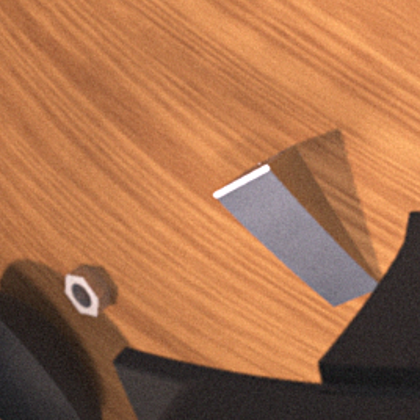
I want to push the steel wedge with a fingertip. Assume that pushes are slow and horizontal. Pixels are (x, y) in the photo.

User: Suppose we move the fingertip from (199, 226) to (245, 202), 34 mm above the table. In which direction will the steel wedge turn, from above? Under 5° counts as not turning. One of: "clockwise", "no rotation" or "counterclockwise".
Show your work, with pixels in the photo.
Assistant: In the photo, it goes mostly right.
The center of mass is at (293, 219). Projected to the push's height, it's at (282, 233).
The push's line passes above the center of mass.
Pushing right, above the center of mass, turns it clockwise.
Answer: clockwise
